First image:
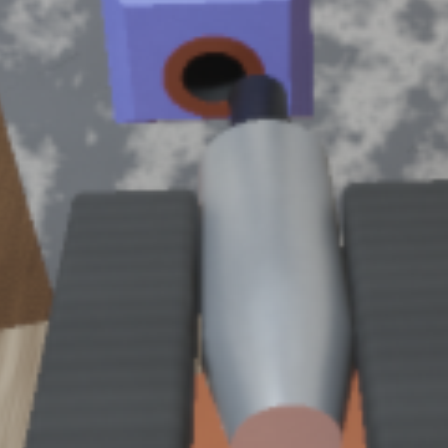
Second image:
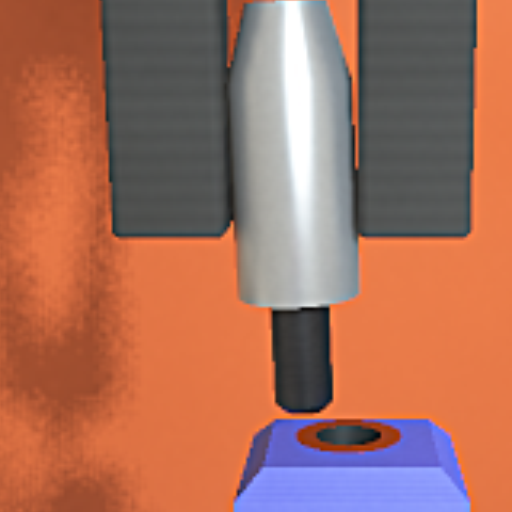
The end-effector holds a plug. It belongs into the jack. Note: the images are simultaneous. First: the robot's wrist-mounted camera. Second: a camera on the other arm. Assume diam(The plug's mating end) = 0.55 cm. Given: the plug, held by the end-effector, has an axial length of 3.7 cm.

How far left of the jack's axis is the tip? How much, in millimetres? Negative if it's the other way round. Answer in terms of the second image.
4.1

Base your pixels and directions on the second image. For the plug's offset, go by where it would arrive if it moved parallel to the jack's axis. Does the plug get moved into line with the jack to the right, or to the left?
right

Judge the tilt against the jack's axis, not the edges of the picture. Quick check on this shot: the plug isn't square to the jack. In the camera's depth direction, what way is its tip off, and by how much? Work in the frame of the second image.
Away from the camera, 2.7°

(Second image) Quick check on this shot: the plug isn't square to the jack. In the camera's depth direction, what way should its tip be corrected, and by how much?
Toward the camera, 2.7°

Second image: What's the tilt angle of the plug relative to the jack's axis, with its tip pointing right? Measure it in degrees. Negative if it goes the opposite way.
2.2

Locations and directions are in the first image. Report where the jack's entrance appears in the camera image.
(214, 77)

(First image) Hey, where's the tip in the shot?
(257, 92)

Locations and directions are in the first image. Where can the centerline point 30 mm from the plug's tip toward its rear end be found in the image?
(279, 354)

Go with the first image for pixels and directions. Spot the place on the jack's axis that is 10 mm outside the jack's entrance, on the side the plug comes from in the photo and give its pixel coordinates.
(212, 150)

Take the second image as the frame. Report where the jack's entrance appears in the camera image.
(348, 435)

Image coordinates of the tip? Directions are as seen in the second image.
(304, 408)

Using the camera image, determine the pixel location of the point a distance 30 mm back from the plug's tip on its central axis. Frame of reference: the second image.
(289, 85)

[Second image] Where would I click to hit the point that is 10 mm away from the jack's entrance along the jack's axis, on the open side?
(348, 331)

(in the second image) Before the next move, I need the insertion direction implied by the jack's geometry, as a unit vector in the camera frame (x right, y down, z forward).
[0.00, 0.99, 0.11]

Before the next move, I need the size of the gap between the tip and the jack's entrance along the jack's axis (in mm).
2.7 mm

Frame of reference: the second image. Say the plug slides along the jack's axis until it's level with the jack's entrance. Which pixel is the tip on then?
(304, 436)

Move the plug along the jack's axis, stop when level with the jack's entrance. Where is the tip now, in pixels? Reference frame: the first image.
(256, 73)
